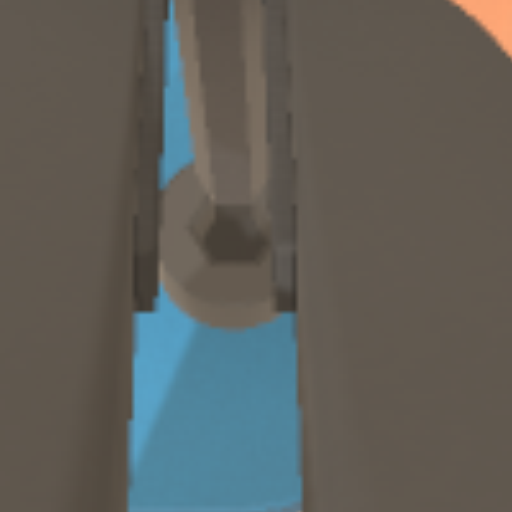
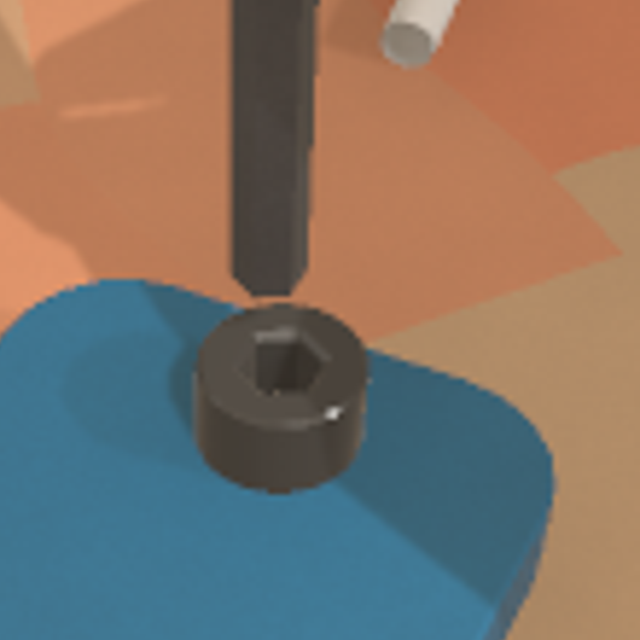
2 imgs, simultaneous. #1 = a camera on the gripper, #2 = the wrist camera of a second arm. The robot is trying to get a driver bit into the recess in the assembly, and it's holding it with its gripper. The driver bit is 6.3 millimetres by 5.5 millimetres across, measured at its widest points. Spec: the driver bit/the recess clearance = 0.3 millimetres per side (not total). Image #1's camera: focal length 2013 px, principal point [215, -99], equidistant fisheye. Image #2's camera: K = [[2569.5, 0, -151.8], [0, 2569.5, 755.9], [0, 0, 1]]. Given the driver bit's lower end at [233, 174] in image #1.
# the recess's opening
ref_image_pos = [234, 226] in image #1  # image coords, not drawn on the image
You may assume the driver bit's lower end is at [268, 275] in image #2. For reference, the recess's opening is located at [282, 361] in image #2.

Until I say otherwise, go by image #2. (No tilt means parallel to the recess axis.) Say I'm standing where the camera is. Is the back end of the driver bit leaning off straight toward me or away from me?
Toward
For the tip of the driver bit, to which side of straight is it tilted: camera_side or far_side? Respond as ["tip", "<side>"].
["tip", "far_side"]
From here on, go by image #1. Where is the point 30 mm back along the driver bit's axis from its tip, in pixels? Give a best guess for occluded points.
[222, 32]
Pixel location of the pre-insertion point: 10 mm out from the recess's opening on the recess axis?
[235, 191]
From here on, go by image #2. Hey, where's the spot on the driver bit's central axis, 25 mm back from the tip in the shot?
[274, 34]
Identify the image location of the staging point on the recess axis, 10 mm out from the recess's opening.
[288, 275]
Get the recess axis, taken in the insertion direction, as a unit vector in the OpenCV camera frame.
[0.09, 0.57, 0.81]
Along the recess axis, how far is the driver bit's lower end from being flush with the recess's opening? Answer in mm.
9 mm
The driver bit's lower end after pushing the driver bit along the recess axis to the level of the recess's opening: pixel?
[263, 356]
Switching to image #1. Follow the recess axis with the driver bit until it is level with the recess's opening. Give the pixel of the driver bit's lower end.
[232, 208]
